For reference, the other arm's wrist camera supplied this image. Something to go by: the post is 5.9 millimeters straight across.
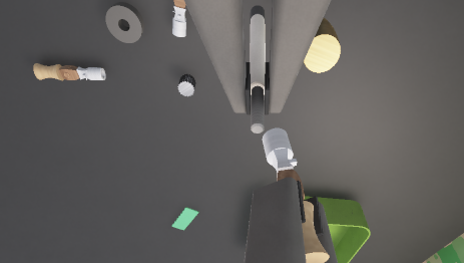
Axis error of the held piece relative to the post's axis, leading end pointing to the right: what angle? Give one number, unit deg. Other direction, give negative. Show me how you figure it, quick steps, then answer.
Leading end at (274, 137)
50 mm back along its center line: (302, 238)
If it were straight, that would be at (279, 241)
The difference has a component of 22.9 px to the right
At about 2.88 px/mm, that's 22.9 / 2.88 = 8.0 mm
Its tail end leans asin(8.0 / 50) = 9° that way, so its leading end points to the left
Answer: -9
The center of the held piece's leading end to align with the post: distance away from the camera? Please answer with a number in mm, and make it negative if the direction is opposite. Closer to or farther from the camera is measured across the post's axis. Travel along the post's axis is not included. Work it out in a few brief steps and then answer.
Leading end at (274, 137), post at (257, 129)
Gap along the axis ≈ 1.4 mm
Pushed straight on, it lands at (274, 135)
Its miss has a component of 5.8 px further from the camera
Scale that way ≈ 1.67 px/mm
Offset = 5.8 / 1.67 = 3.5 mm
Answer: -3.5
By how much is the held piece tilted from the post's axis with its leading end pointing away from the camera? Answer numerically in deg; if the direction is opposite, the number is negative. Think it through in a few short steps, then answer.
Leading end at (274, 137)
50 mm back along its center line: (302, 238)
If it were straight, that would be at (279, 241)
The difference has a component of 0.7 px nearer to the camera
At about 1.22 px/mm, that's 0.7 / 1.22 = 0.6 mm
Its tail end leans asin(0.6 / 50) = 1° that way, so its leading end points further from the camera
Answer: +1
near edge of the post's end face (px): (257, 125)
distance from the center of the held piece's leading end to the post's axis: 8.2 mm
